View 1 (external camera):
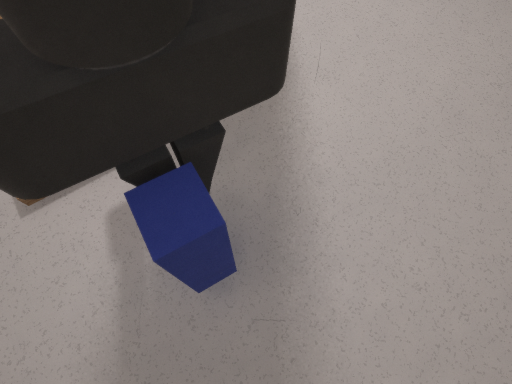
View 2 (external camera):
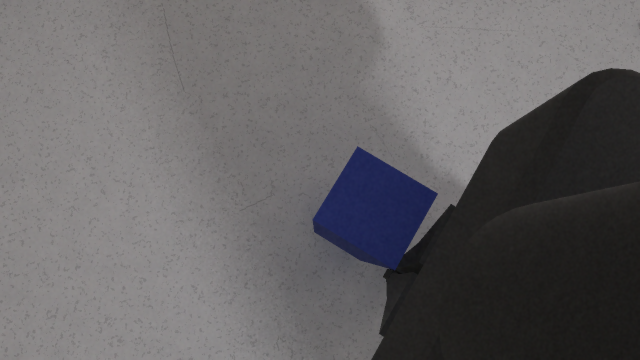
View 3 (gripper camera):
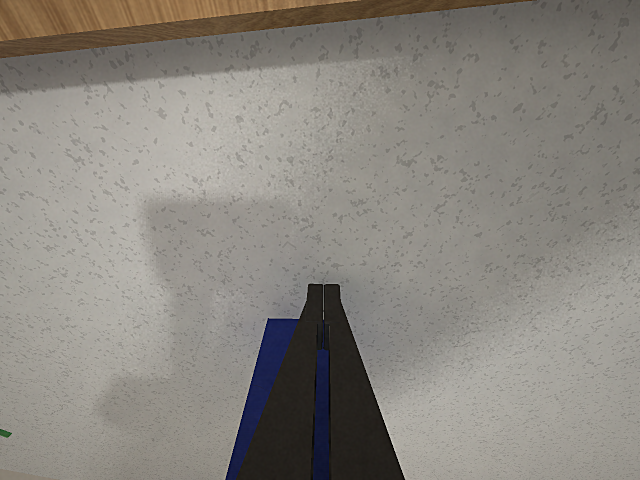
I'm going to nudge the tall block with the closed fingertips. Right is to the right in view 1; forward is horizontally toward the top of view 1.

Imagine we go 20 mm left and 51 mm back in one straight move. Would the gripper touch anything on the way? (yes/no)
yes
